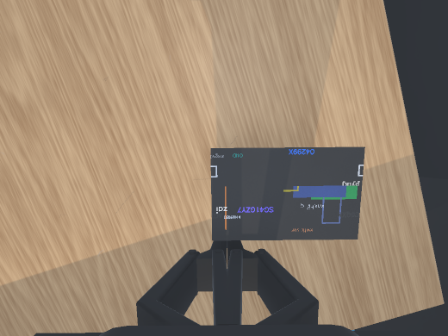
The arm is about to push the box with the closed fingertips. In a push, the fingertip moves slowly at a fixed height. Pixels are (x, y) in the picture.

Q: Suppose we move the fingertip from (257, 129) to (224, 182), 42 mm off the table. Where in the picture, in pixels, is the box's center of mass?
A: (270, 185)

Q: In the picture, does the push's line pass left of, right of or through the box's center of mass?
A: Left of it

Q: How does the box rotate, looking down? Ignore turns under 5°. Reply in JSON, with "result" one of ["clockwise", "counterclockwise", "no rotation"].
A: {"result": "counterclockwise"}
